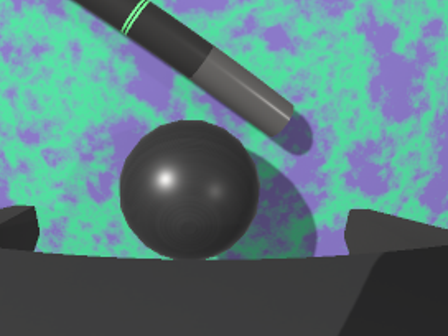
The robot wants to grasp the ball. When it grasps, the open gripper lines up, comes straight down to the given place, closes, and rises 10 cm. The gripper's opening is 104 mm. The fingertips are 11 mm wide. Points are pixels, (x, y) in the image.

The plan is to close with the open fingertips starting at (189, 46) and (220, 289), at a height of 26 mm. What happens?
It's held firmly, and lifts cleanly.
